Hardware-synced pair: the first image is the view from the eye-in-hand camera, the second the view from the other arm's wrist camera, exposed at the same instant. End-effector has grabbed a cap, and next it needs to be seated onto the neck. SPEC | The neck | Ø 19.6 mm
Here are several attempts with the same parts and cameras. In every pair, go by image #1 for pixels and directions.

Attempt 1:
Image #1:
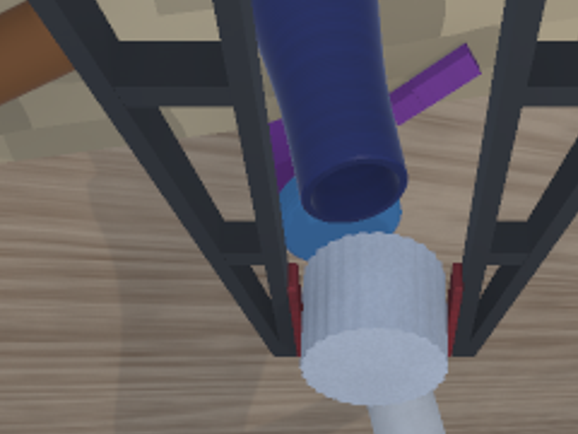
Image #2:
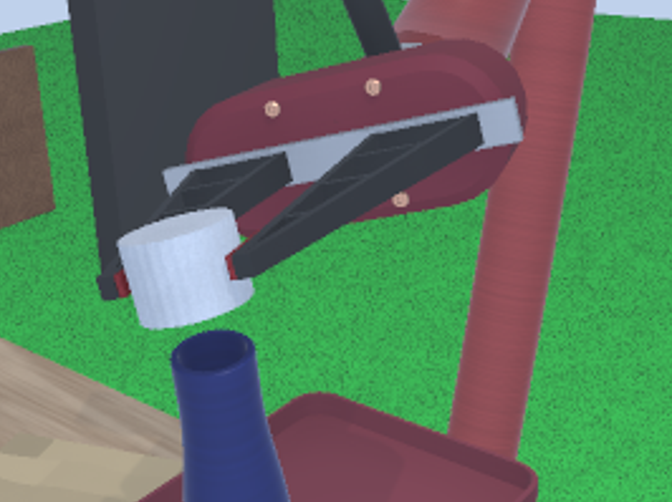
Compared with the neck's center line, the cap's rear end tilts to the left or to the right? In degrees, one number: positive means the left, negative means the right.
10

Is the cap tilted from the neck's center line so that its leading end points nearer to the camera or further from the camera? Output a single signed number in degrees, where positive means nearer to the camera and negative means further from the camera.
-12

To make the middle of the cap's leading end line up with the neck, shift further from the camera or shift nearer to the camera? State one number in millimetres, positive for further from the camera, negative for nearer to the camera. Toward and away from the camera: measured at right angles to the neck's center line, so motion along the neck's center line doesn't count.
-4.8
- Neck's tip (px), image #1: (355, 193)
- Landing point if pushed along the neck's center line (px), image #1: (357, 207)

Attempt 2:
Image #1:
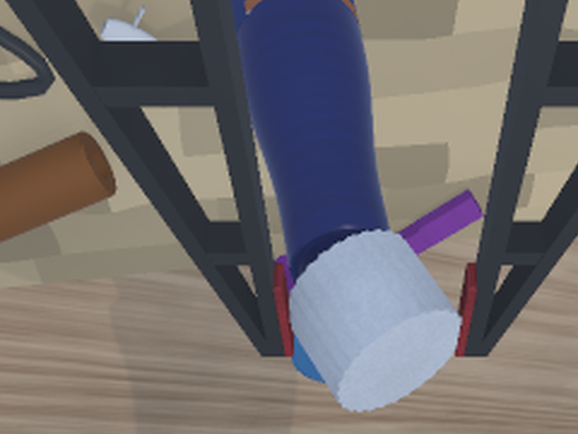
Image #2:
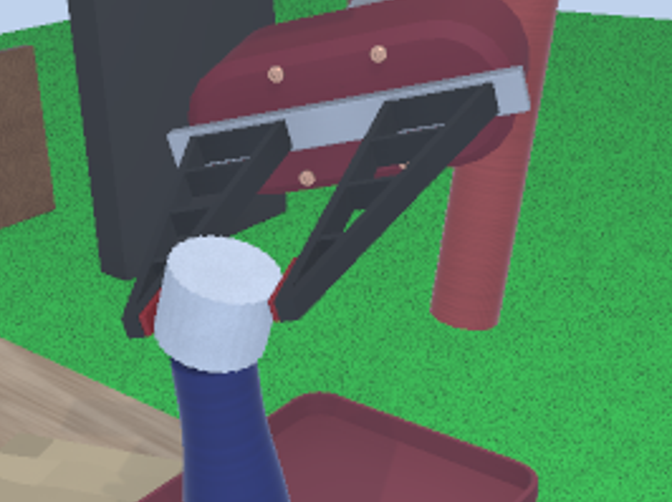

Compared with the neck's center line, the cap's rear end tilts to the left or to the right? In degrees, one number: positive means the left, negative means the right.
-20

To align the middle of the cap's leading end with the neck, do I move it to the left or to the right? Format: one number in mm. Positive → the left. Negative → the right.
0.2

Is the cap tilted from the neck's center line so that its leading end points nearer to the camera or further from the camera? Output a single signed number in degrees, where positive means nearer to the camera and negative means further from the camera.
2

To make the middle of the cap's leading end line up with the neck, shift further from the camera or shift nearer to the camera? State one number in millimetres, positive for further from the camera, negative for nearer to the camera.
-0.3
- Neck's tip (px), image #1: (343, 265)
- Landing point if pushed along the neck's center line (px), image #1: (344, 266)

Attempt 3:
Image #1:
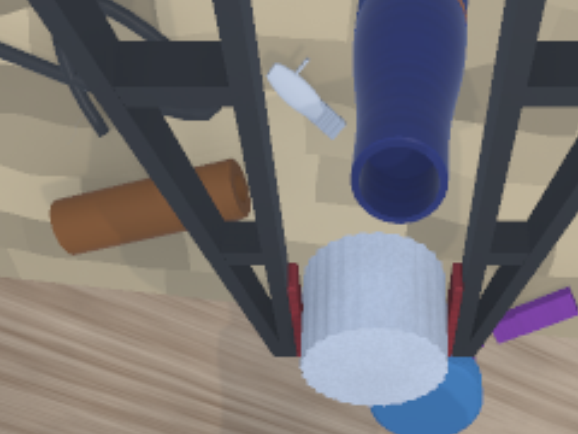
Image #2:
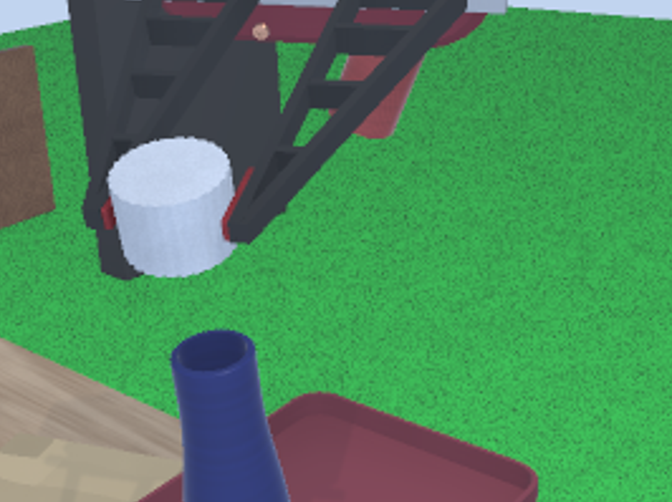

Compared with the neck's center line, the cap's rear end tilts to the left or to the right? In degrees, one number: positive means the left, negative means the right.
-4

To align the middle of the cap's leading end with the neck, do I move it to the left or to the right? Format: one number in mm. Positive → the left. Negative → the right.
-3.2

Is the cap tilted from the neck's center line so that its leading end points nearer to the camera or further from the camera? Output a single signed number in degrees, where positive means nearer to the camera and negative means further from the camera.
10

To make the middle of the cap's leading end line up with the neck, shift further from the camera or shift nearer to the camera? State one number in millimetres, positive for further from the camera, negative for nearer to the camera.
0.3
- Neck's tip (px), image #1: (399, 183)
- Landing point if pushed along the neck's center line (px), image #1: (383, 181)

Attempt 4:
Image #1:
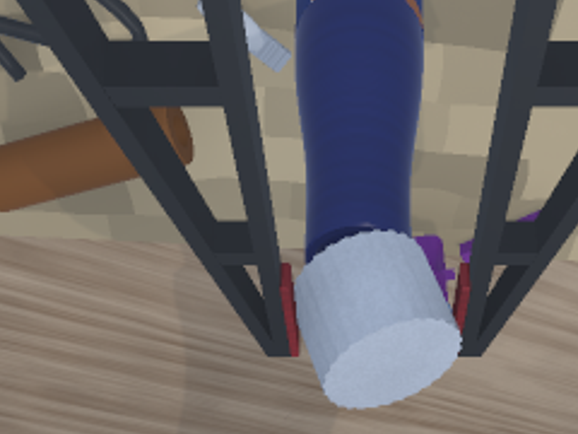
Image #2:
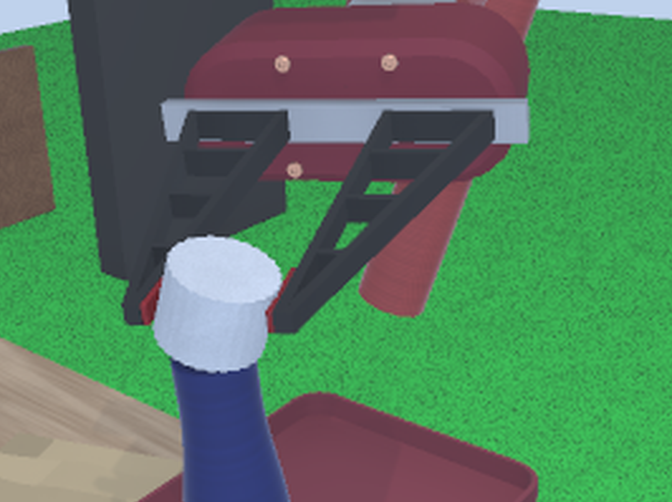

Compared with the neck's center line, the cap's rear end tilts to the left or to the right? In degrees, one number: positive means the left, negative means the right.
-19

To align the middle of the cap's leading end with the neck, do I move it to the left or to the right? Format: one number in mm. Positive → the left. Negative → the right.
0.0

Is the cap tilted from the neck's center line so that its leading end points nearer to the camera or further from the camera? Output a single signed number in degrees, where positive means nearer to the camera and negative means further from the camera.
-1

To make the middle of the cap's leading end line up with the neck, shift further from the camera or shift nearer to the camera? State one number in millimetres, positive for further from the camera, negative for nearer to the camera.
-0.2
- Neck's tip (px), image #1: (358, 262)
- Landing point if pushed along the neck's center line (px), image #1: (358, 263)
